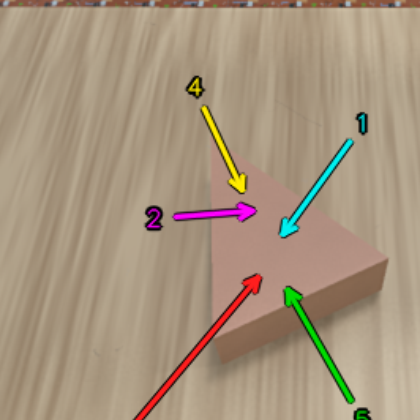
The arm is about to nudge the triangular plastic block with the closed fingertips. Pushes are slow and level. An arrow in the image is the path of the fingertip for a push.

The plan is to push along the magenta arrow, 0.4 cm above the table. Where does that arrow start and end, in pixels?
From (175, 216) to (252, 210)

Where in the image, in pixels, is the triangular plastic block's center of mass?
(271, 254)

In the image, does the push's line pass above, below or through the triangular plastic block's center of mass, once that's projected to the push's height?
Above it

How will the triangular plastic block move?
It slides, and turns clockwise by about 30° (seen from above).
